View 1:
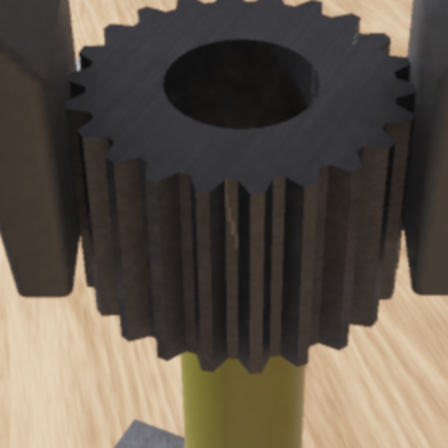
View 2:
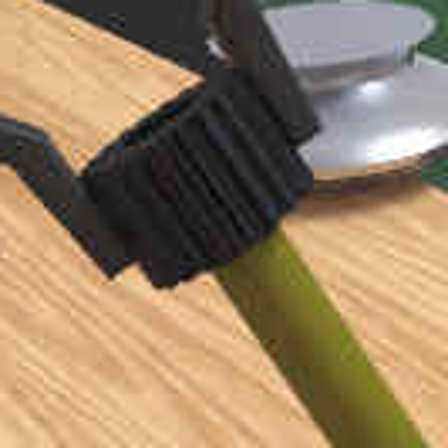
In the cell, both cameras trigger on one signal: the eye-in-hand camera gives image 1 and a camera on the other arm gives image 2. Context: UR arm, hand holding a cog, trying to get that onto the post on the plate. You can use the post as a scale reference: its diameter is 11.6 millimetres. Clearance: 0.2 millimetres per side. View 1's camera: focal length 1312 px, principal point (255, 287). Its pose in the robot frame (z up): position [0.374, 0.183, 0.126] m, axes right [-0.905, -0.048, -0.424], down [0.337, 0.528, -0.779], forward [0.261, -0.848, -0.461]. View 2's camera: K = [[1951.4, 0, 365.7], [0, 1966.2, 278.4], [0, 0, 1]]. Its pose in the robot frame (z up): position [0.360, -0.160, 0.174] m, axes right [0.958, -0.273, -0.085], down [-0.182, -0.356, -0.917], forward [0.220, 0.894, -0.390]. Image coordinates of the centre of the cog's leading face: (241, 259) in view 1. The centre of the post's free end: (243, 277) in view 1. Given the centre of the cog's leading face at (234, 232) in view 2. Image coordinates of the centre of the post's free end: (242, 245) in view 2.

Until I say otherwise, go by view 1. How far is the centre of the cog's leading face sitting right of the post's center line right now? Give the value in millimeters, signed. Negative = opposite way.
-0.1
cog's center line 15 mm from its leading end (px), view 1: (241, 117)
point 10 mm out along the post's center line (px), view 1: (242, 188)
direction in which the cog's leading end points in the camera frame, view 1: [-0.01, 0.73, 0.69]
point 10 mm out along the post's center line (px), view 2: (201, 185)
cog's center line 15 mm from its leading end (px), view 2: (172, 142)
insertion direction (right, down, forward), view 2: [0.54, 0.80, 0.26]
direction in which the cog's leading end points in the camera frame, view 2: [0.54, 0.80, 0.26]
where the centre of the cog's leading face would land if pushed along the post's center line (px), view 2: (243, 244)
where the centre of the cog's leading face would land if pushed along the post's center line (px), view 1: (241, 277)

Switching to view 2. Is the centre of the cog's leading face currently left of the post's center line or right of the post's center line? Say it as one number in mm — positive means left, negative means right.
-0.1
